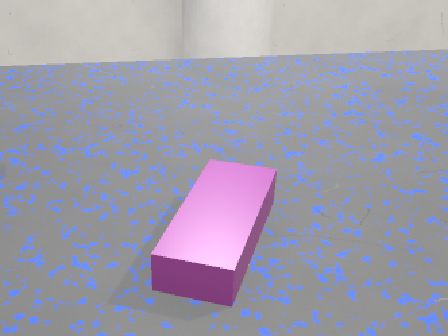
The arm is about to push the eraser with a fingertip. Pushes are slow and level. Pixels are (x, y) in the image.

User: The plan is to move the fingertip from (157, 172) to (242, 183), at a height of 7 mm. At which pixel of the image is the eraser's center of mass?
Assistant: (219, 224)

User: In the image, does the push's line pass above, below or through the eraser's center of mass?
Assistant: Above it

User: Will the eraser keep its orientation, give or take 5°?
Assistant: No
